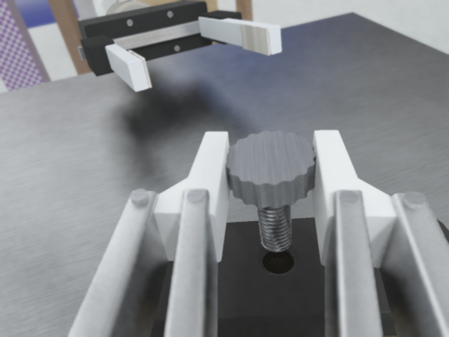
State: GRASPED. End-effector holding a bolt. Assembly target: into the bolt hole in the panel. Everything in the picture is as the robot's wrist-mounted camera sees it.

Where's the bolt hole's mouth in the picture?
(278, 257)
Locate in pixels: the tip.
(276, 240)
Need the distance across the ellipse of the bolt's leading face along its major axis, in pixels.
30 px
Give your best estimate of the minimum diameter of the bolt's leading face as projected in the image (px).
23 px
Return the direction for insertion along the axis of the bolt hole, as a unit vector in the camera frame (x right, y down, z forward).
[0.12, 0.76, 0.63]
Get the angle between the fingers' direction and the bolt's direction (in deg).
92°
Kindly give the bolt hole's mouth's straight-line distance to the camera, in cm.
15.0 cm
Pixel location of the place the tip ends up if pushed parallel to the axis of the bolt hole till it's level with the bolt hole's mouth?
(277, 259)
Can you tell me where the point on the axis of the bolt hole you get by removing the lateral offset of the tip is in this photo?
(277, 238)
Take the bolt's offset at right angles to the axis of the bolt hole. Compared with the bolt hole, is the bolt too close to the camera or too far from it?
Too close
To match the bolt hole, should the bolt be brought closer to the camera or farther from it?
Farther
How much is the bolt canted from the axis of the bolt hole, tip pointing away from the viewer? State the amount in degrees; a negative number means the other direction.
-2
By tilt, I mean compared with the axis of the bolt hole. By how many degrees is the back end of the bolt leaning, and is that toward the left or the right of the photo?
2°, toward the left.
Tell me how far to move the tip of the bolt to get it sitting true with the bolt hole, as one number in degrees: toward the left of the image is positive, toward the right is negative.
2°
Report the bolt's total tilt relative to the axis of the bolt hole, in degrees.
3°
